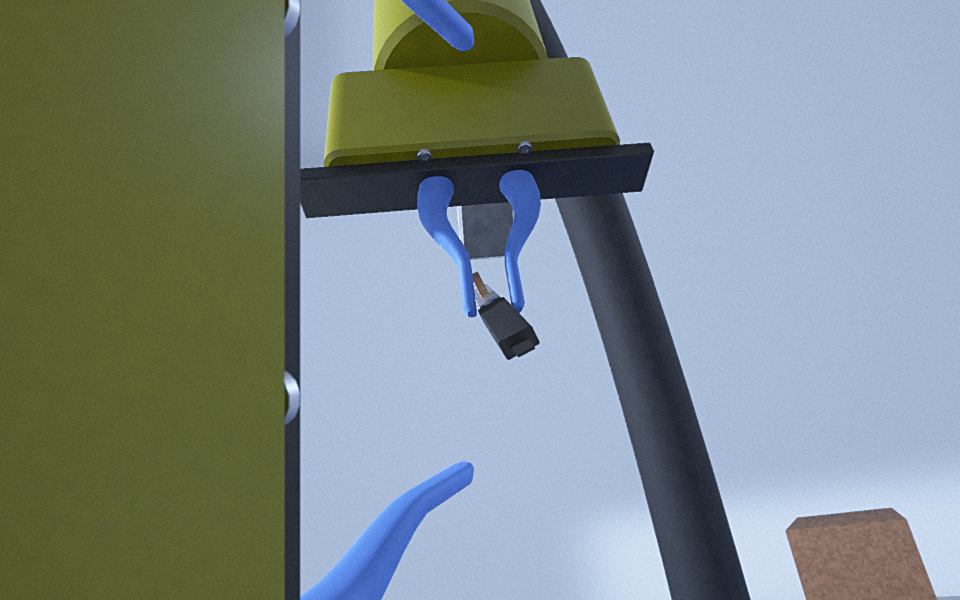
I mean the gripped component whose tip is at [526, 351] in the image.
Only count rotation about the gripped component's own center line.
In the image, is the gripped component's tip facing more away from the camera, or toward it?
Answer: Toward
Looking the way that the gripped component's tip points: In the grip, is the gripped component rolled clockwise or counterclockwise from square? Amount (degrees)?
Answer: 22 degrees clockwise
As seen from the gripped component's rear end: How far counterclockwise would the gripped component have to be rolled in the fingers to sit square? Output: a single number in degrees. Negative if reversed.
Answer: 22
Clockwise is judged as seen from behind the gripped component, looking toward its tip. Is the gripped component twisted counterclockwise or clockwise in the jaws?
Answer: Clockwise
